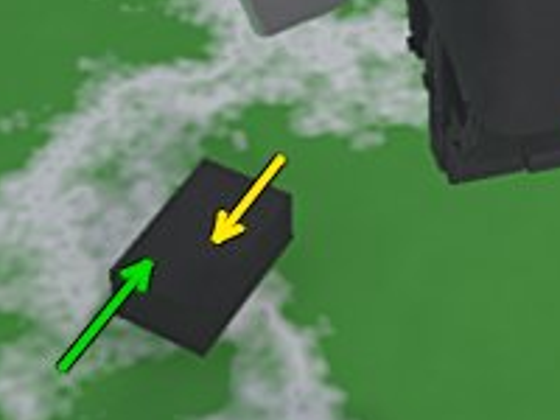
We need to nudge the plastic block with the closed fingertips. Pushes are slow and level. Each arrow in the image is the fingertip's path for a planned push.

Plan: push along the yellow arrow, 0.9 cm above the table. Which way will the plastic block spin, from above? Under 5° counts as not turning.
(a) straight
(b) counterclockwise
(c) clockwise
a
